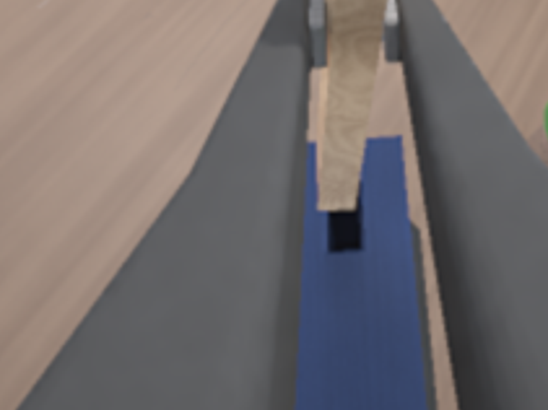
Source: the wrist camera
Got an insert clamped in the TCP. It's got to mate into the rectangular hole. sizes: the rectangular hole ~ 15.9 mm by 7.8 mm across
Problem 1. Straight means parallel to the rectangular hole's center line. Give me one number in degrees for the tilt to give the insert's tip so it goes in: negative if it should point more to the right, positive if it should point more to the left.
-5.2°
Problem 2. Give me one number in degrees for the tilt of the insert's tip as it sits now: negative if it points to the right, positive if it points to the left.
+5.2°
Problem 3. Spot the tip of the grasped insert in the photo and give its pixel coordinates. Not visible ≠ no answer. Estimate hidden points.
[334, 173]
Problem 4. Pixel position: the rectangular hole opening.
[343, 215]
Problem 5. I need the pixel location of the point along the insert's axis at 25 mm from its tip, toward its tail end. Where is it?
[340, 120]
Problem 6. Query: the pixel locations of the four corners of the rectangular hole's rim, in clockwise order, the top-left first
[325, 183], [358, 181], [361, 248], [327, 251]
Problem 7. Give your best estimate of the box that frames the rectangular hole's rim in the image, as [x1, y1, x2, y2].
[325, 181, 361, 251]
